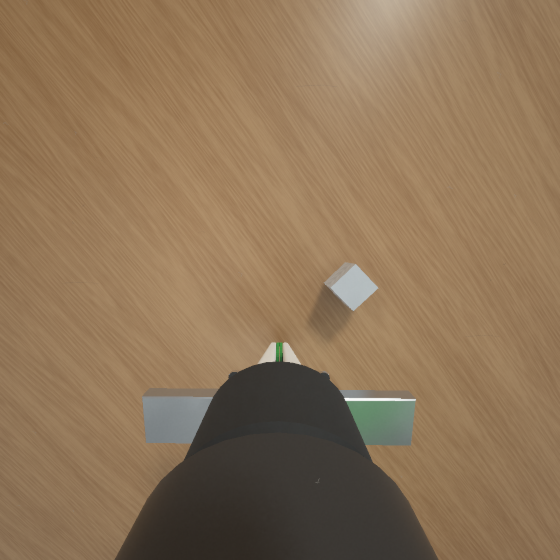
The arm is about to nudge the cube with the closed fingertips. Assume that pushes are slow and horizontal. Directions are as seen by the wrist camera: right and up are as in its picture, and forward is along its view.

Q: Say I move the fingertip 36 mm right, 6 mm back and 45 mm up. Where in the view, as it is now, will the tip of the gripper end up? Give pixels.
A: (336, 285)

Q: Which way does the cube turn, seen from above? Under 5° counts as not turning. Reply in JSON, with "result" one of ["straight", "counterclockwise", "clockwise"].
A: {"result": "clockwise"}

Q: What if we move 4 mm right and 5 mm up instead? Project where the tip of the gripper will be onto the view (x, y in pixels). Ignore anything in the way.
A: (285, 346)

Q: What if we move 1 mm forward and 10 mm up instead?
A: (279, 338)
